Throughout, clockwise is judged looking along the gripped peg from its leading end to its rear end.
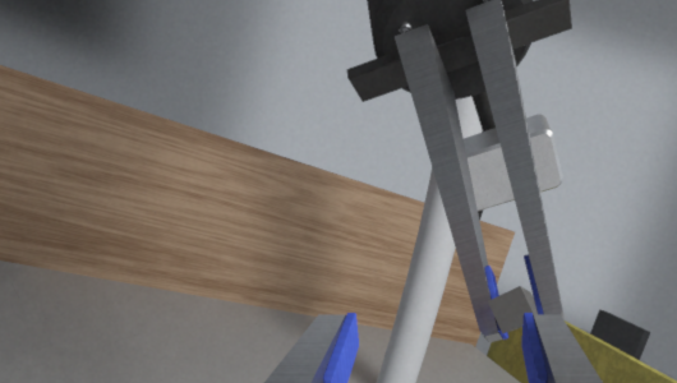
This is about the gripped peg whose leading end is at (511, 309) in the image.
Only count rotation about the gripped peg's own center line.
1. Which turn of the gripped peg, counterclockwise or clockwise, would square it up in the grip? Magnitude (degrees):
10° clockwise
